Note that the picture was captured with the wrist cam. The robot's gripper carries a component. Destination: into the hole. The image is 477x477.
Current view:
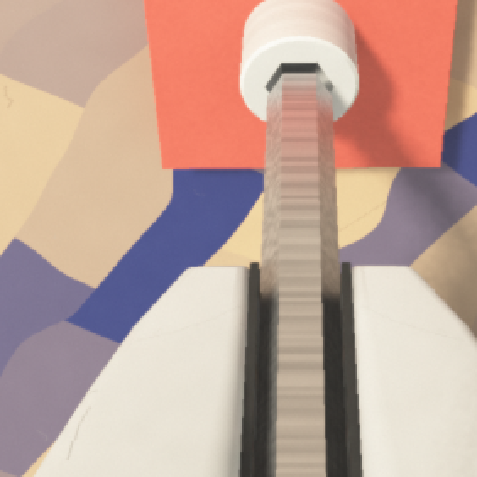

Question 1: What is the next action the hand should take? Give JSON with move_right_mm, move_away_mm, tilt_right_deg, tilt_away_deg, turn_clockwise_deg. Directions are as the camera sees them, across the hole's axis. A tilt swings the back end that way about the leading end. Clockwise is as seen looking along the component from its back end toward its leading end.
{"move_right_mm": 0.0, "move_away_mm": 0.2, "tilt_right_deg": 0, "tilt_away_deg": 0, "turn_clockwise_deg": 0}
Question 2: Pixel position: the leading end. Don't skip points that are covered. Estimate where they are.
x=299, y=94
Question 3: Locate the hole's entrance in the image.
x=299, y=86
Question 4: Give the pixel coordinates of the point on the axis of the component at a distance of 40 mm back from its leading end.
x=300, y=365
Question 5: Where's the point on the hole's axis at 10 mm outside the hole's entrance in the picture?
x=299, y=139
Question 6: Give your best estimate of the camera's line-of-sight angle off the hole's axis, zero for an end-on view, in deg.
37.4°
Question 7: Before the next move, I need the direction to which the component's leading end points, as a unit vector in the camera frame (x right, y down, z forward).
[0.01, -0.60, 0.80]
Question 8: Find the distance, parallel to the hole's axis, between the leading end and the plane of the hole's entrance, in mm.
2 mm
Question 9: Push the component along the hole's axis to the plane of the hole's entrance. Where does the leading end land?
x=299, y=85
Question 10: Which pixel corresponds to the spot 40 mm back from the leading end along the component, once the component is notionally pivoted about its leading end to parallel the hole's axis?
x=301, y=366
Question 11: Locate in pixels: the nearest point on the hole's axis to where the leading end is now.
x=299, y=95
